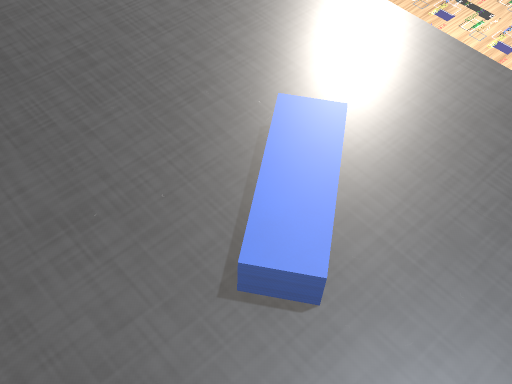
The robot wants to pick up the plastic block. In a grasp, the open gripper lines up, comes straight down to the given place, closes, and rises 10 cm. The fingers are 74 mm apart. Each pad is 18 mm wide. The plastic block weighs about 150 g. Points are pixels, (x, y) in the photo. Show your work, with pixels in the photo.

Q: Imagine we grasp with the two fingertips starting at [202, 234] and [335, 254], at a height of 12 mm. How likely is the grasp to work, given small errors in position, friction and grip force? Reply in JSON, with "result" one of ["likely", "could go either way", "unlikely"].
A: Way in: clear.
The fingers overlap it by 16 mm from their tips.
Width at the pads: 46 mm
Once gripped, the pads press on it about 5° from head-on.
Weight: about 150 g
Center of mass: [297, 189], 41 mm horizontally from the middle of where it's gripped
The pads can hold that.
Answer: {"result": "likely"}
